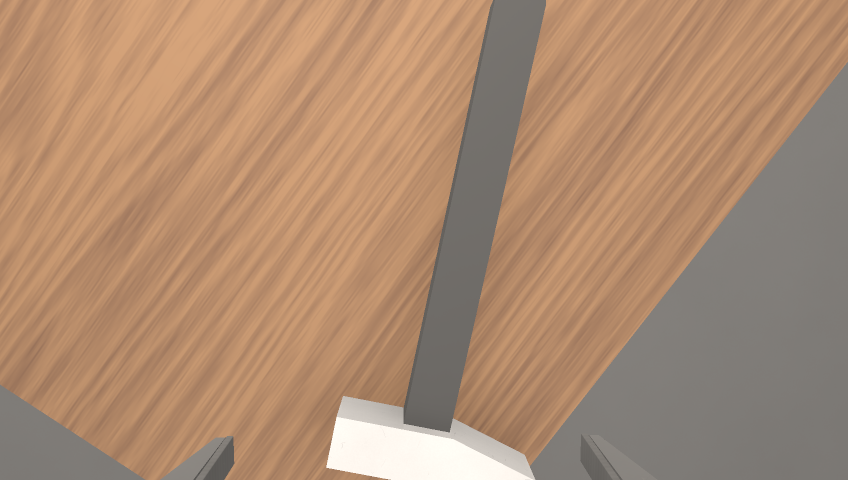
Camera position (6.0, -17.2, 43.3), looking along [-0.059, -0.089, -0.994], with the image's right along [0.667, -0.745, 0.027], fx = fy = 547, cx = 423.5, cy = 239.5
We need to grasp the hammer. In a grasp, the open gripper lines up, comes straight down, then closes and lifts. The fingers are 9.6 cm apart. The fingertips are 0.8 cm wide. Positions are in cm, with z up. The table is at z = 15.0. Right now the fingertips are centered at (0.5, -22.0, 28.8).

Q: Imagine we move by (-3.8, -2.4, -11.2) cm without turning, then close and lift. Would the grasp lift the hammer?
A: No
